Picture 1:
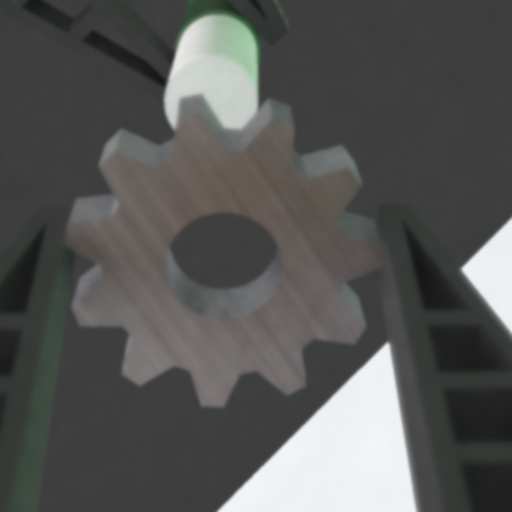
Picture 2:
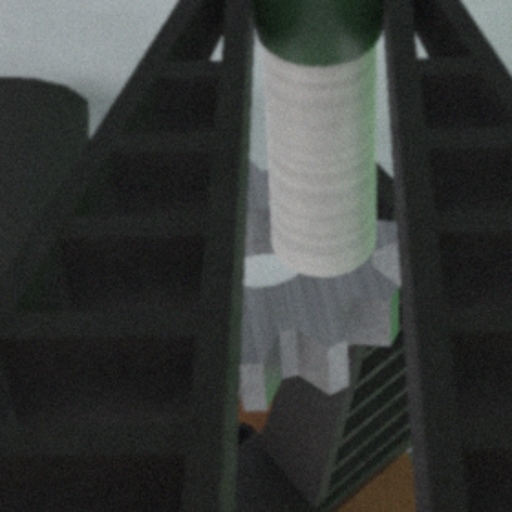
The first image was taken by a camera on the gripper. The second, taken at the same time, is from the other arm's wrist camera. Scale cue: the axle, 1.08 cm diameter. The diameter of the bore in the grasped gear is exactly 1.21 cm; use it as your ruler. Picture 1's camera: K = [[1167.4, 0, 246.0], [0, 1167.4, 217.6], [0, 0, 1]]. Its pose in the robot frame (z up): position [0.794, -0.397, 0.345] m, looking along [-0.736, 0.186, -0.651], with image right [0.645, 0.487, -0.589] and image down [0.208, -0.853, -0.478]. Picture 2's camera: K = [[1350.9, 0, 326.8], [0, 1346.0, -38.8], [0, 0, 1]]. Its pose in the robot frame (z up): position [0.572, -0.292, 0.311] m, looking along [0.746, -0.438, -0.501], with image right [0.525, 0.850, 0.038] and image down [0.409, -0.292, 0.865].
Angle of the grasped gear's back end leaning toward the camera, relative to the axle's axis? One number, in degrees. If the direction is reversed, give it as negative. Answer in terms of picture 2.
-1.3
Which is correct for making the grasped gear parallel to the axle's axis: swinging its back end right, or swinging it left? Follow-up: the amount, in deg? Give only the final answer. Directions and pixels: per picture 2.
0.9 degrees left
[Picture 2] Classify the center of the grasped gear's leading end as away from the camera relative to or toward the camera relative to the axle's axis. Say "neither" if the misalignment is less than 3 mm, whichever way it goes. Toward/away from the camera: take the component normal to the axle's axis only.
Away
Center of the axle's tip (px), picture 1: [211, 102]
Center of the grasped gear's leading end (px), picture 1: [223, 239]
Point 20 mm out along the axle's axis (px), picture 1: [204, 153]
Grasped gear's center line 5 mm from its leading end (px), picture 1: [223, 256]
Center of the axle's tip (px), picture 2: [323, 238]
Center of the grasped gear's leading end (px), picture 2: [261, 246]
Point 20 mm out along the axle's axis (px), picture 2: [326, 367]
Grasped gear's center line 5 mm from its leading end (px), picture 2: [263, 276]
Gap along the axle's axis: 11 mm
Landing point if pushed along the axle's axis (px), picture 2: [257, 172]
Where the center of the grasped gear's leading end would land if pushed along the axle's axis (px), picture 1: [226, 204]
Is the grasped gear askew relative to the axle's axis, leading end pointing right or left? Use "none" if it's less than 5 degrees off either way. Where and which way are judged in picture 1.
none
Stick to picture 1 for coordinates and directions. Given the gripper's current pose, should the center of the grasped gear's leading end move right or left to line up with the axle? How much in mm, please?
3 mm left
